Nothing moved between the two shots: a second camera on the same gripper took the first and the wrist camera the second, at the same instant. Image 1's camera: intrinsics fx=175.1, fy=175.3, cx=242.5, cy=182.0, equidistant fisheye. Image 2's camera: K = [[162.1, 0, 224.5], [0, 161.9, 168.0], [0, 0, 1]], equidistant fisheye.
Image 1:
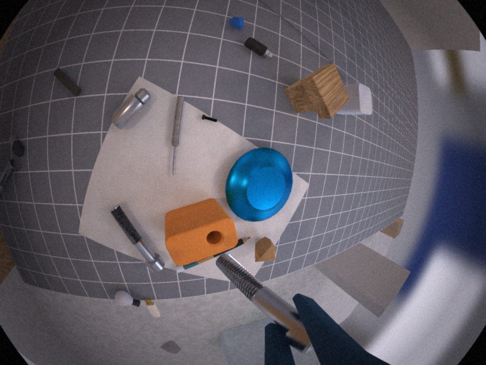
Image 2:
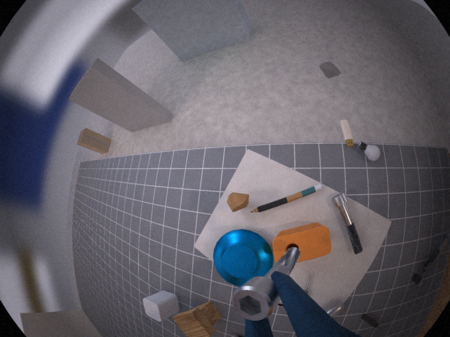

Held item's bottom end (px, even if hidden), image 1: [223, 260]
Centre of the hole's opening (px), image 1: [214, 238]
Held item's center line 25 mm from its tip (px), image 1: [238, 275]
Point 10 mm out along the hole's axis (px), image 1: [217, 243]
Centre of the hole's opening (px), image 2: [292, 250]
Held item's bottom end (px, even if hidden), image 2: [293, 253]
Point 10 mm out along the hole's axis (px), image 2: [292, 252]
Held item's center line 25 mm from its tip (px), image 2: [288, 261]
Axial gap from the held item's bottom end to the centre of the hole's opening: 3.1 cm
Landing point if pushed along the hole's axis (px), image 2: [293, 247]
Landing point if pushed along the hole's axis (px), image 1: [213, 241]
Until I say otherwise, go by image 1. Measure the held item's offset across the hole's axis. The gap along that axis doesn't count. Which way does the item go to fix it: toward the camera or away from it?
Toward the camera, 3 mm.
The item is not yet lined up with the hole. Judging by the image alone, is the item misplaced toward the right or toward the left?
Toward the left
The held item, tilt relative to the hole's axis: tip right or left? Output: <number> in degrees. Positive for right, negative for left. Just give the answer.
-12
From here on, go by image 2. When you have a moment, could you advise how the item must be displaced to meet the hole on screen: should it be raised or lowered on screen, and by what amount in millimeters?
Lowered, 4 mm
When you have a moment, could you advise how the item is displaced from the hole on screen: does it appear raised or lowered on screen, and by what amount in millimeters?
Raised, 4 mm
